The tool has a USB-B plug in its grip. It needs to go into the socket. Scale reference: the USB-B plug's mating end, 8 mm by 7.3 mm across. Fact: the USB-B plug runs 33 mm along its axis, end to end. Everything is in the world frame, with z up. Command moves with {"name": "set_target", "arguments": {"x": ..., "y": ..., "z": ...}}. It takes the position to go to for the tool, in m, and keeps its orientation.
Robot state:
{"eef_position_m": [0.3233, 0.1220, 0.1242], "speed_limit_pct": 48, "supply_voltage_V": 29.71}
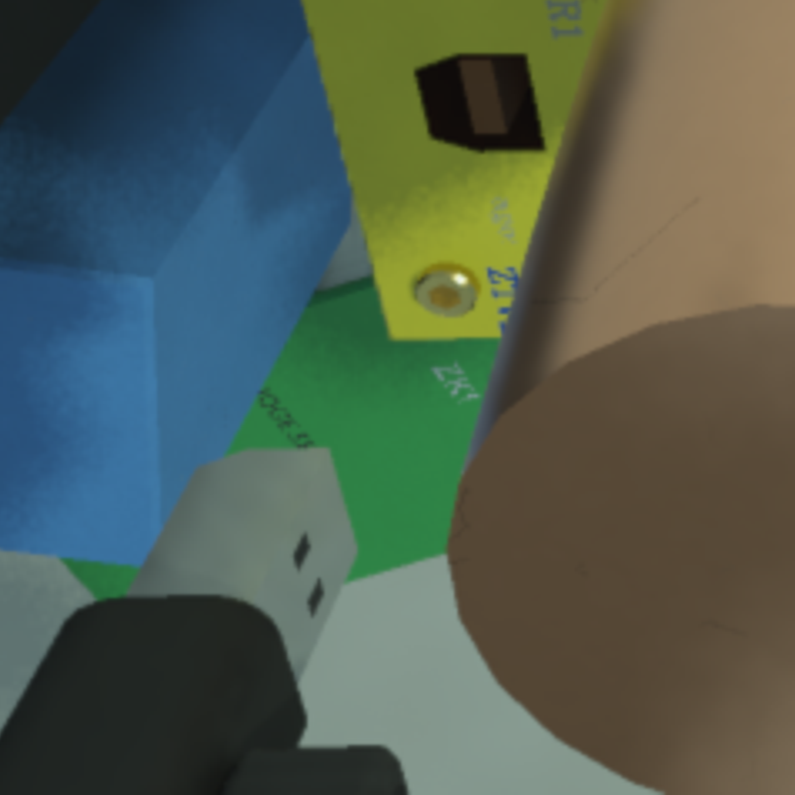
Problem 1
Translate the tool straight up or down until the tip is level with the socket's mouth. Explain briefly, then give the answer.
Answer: Now at [0.3233, 0.1220, 0.1242]
Move by [0.0000, 0.0000, -0.0375]
x: 0.3233 + 0.0000 = 0.3233
y: 0.1220 + 0.0000 = 0.1220
z: 0.1242 - 0.0375 = 0.0867
Final answer: {"name": "set_target", "arguments": {"x": 0.3233, "y": 0.1220, "z": 0.0867}}
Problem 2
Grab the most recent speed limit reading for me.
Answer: 48%
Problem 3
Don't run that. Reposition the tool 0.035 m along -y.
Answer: {"name": "set_target", "arguments": {"x": 0.3233, "y": 0.0870, "z": 0.1242}}
